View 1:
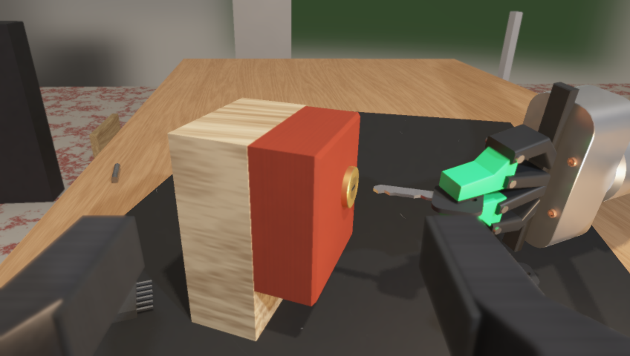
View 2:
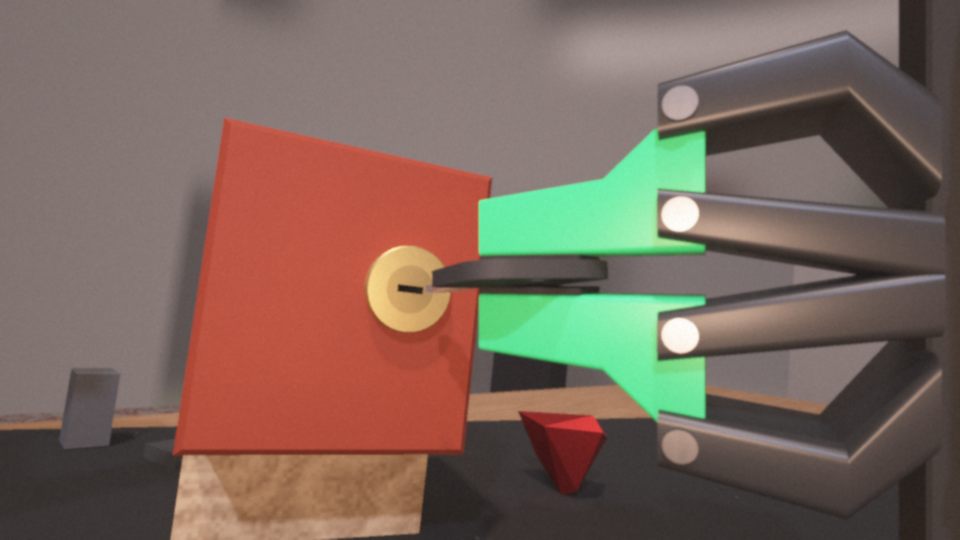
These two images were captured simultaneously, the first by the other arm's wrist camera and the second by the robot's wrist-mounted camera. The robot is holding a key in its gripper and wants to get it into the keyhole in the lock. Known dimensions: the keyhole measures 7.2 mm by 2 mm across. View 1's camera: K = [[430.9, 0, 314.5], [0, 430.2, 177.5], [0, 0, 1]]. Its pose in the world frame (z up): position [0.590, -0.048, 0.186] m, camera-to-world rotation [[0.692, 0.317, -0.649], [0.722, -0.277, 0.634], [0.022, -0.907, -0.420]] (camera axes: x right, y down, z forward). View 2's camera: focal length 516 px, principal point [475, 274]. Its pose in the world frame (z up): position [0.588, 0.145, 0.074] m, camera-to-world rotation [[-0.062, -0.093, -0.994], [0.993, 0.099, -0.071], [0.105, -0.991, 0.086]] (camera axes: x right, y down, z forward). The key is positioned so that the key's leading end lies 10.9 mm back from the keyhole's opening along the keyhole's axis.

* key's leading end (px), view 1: [373, 188]
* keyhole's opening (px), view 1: [353, 187]
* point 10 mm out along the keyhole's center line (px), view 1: [371, 190]
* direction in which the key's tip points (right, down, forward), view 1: [-0.94, -0.12, 0.32]
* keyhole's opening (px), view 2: [410, 289]
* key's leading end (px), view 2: [433, 289]
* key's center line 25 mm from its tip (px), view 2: [472, 282]
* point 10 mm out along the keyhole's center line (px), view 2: [421, 288]
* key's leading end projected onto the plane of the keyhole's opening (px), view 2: [421, 290]
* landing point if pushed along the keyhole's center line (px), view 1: [354, 185]
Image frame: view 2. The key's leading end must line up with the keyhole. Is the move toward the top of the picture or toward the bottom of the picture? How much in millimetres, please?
0.3 mm up
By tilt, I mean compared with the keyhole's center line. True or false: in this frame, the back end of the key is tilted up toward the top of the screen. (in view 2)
True
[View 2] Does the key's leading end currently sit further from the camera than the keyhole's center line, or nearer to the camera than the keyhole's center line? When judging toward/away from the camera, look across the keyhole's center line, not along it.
further
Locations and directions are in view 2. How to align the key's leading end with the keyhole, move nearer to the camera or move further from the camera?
nearer
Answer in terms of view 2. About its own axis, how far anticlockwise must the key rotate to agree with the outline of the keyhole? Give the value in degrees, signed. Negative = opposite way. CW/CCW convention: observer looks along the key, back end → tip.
-7
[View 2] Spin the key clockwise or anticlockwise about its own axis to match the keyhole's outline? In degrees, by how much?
7° clockwise
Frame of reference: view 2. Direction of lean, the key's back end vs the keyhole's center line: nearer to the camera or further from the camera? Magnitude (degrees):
0°
